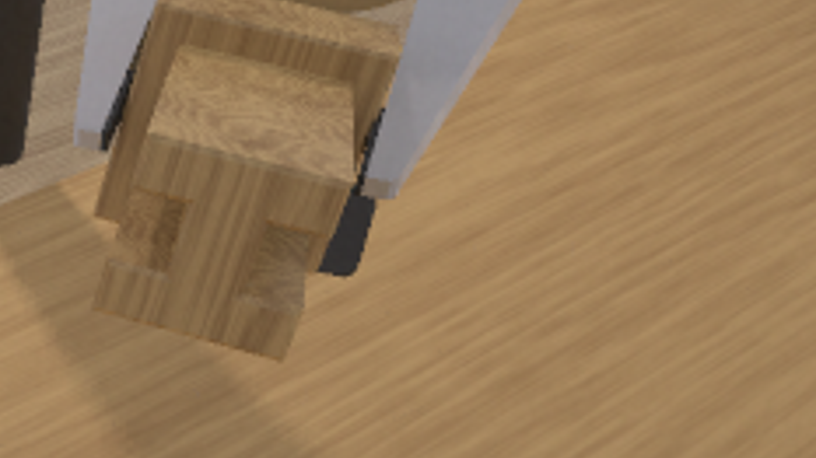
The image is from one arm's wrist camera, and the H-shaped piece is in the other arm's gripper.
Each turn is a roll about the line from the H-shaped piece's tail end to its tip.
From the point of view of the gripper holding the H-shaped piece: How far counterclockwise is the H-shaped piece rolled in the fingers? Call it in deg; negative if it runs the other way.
+6.5
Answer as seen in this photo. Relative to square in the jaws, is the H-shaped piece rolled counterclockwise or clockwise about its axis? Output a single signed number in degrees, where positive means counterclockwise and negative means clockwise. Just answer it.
-6.5
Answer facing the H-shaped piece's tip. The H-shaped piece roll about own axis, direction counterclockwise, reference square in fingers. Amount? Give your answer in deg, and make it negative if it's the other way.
-6.5
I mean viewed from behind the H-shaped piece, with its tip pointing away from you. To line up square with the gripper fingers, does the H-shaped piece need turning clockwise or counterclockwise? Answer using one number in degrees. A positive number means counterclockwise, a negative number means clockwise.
-6.5
